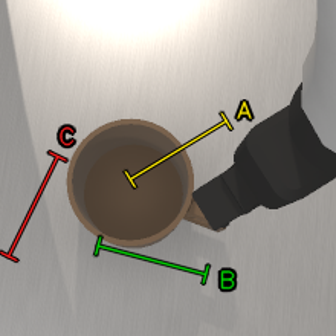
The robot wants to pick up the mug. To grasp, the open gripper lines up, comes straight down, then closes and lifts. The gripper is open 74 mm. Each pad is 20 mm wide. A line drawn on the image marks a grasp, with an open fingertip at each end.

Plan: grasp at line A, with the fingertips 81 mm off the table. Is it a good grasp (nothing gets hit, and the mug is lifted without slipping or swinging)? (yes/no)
yes
